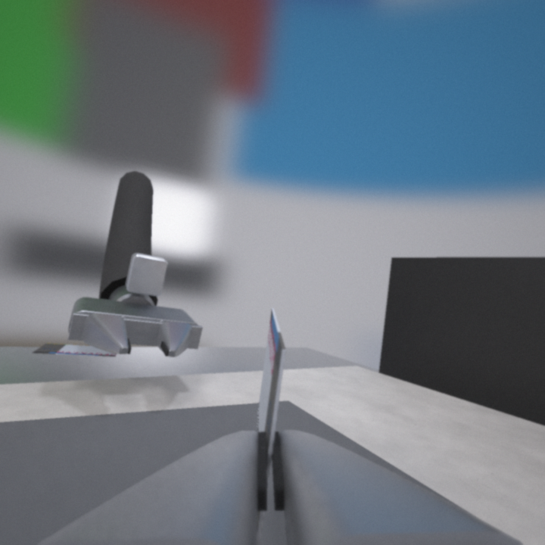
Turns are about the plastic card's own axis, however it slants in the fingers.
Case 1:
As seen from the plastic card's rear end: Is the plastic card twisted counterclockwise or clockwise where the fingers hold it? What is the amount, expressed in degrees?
Clockwise, 8 deg
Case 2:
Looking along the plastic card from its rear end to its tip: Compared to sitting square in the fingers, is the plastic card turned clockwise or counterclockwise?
Clockwise
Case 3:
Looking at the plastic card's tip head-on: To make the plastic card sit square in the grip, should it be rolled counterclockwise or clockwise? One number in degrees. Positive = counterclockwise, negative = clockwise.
-8
